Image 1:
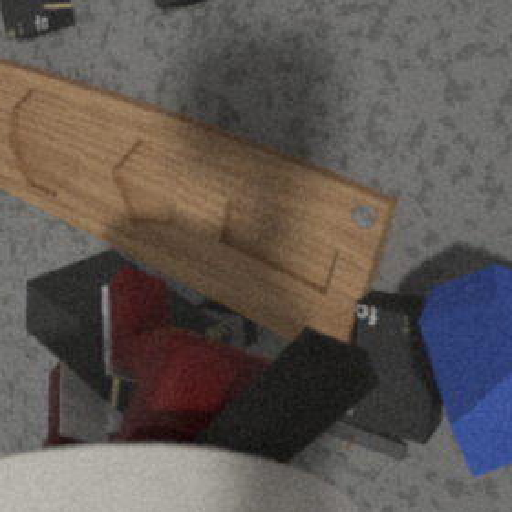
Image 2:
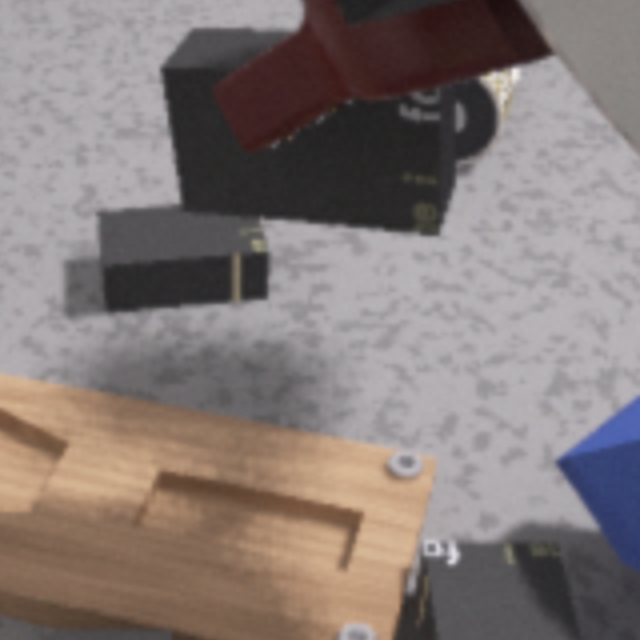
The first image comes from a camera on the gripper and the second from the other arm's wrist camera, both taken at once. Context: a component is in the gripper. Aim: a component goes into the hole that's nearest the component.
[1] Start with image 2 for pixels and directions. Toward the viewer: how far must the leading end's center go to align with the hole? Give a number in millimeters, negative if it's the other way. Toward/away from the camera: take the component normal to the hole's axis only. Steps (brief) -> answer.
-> Image 2: leading end at [319, 198], hole at [249, 517]
Image 1: leading end at [164, 311], hole at [276, 245]
Let g be the gap along the axis, d the offset away from image 2's camera, and s the offset to the right in image 2
s ≈ 9.4 mm
In image 2 it looks 47.7 mm out along the axis: 0.69 g + 0.72 d - 0.02 s = 47.7
In image 1 it looks 29.1 mm out along the axis: 0.57 g - 0.45 d - 0.69 s = 29.1
Solving: g = 65.4 mm, d = 3.8 mm
Final answer: 3.8
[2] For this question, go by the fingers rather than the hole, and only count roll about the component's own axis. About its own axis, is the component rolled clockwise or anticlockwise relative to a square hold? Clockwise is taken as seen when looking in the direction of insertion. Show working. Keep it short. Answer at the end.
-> Across its leading end, its midline runs from [197, 188] to [447, 211]
Square in the fingers, that would run from [218, 167] to [430, 235]
So it's rolled about 20° anticlockwise
Final answer: Anticlockwise
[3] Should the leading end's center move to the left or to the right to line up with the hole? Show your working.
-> Leading end at [319, 198], hole at [249, 517]
Gap along the axis ≈ 65.0 mm
Pushed straight in, it lands at [301, 504]
Its miss has a component of 51.3 px to the right
Scale that way ≈ 5.44 px/mm
Offset = 51.3 / 5.44 = 9.4 mm
Final answer: Left
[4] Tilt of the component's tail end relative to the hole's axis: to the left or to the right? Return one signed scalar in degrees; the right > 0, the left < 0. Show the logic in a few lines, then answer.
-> Leading end at [319, 198]
10 mm back along its center line: [315, 140]
If it were straight, that would be at [322, 139]
The difference has a component of 7.6 px to the left
At about 6.97 px/mm, that's 7.6 / 6.97 = 1.1 mm
Its tail end leans asin(1.1 / 10) = 6° that way, so its leading end points to the right
Final answer: -6
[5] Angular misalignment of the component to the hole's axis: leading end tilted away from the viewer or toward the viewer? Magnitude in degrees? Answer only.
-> Away, 2 deg
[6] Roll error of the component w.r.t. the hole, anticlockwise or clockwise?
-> Clockwise
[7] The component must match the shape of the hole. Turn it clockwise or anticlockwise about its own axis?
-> Anticlockwise
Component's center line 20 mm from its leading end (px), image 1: [95, 343]
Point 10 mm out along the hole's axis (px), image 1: [258, 254]
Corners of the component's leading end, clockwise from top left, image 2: [212, 166], [455, 187], [438, 237], [182, 212]
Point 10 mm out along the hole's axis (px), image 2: [249, 478]
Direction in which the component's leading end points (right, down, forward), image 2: [0.08, 0.65, 0.76]
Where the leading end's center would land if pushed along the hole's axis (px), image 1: [303, 238]
